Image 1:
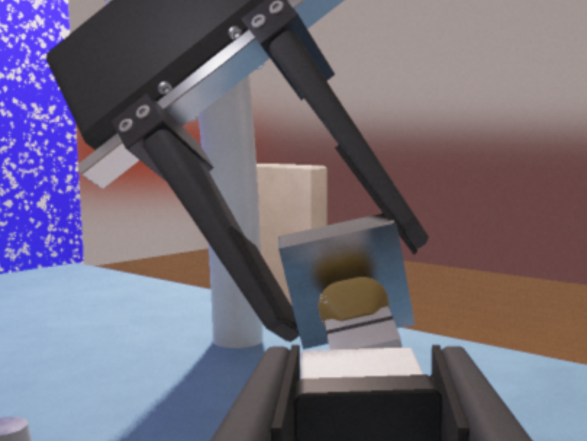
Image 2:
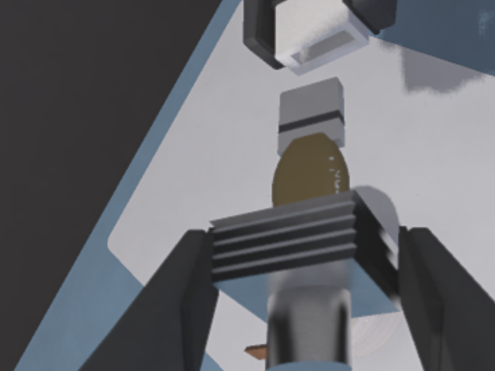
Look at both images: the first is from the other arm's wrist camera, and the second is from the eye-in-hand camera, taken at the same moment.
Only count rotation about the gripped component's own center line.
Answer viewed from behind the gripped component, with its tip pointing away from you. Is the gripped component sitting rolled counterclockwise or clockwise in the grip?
Counterclockwise
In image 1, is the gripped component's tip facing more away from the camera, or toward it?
Toward
